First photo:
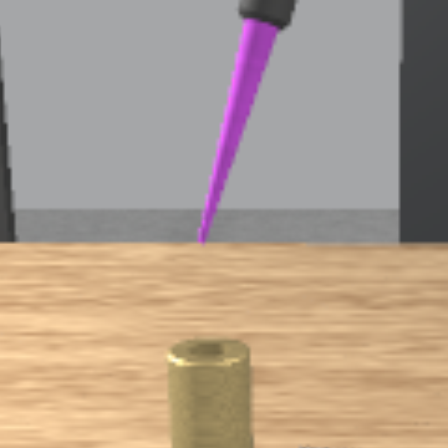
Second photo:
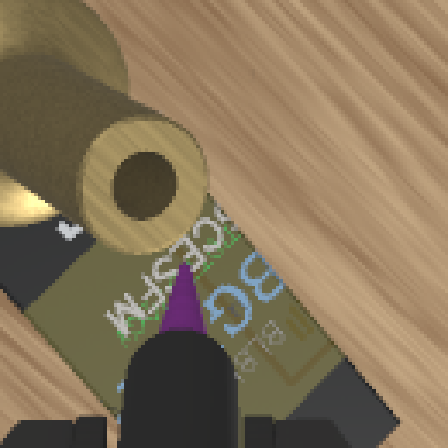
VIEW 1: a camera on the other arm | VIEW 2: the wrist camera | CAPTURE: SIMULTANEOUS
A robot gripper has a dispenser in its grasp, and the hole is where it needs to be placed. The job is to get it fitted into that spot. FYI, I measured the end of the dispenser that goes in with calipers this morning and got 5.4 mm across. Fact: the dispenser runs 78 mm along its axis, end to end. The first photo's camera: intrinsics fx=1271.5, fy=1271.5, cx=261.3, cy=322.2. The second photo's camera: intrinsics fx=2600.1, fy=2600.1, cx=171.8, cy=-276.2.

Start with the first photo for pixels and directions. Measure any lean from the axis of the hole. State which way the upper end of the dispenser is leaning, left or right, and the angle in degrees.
Right, 18 degrees
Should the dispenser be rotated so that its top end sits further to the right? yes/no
no
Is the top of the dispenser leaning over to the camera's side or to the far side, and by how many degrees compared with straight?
To the far side, 12 degrees.
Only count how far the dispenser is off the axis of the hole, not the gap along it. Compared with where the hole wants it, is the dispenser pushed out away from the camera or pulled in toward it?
Pushed out
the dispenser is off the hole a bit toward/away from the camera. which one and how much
away, 4.3 mm
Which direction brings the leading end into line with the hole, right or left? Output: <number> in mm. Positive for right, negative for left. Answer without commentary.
+0.5
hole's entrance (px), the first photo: [208, 349]
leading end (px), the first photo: [201, 243]
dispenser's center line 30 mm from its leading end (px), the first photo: [253, 55]
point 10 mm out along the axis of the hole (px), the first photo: [206, 288]
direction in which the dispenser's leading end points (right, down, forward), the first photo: [-0.27, 0.96, 0.08]
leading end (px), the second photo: [185, 268]
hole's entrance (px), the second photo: [144, 185]
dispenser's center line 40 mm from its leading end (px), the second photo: [180, 401]
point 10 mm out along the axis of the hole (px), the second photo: [182, 208]
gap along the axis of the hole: 16.1 mm
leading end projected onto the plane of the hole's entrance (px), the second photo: [123, 227]
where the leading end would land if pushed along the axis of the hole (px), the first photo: [204, 341]
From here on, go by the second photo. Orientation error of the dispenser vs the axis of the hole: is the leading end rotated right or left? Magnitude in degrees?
right, 21°
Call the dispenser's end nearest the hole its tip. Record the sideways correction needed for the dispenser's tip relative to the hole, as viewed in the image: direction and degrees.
Left, 21°
